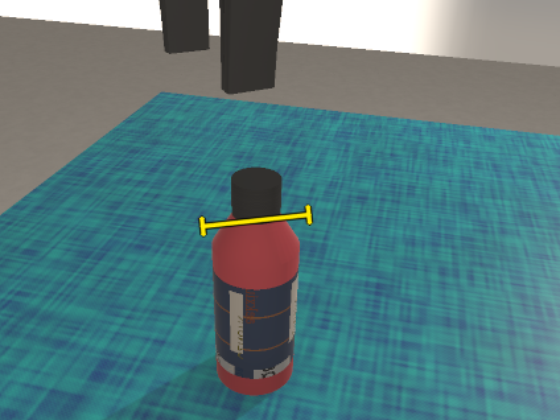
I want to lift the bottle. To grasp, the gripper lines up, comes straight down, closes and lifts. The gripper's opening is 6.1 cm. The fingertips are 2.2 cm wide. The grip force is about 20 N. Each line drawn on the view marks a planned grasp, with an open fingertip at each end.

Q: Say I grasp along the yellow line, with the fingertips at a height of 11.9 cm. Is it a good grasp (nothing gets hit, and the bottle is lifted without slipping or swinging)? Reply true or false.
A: true
